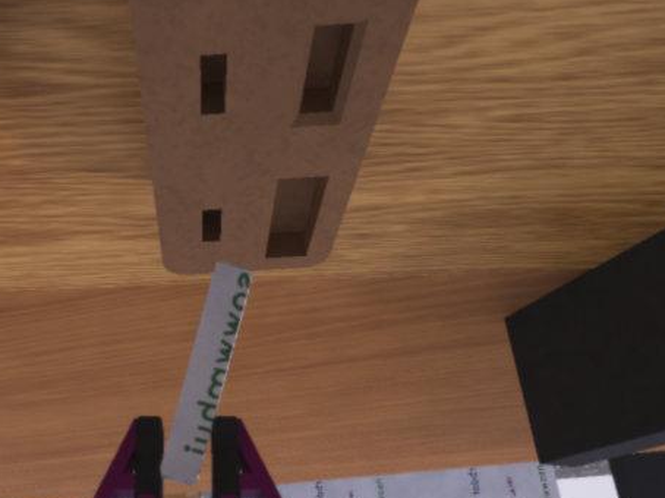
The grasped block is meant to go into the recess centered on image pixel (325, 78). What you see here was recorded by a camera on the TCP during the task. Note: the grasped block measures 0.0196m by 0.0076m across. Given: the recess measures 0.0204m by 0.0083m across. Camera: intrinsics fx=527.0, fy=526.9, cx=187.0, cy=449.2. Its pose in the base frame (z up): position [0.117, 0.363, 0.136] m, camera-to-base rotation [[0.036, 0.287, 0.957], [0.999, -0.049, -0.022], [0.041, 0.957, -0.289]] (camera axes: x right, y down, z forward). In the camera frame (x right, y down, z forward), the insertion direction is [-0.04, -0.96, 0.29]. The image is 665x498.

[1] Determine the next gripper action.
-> Swing the grasped block's tail end 21 degrees to the right and 12 degrees nearer to the camera, pivoting on its tip. Shift the grasped block 25 mm to the right and 3 mm nearer to the camera. Then push it straight in.
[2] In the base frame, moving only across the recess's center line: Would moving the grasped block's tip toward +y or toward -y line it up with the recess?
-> +y
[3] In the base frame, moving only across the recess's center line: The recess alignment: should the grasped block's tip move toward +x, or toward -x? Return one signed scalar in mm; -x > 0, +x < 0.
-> 8
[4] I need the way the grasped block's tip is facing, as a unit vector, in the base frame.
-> [-0.27, 0.31, -0.91]
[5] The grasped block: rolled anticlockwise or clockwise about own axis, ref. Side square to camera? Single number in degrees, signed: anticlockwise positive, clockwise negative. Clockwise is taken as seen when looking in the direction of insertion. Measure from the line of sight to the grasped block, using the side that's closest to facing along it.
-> 3
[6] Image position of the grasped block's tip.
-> (233, 279)
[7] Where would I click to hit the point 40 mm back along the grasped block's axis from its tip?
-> (185, 457)
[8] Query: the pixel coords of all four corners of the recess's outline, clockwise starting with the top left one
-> (315, 32), (356, 30), (333, 117), (299, 120)
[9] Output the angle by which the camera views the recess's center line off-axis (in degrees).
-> 40 degrees
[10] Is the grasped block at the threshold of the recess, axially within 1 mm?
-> No
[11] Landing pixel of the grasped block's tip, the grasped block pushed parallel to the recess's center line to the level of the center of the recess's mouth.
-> (221, 118)
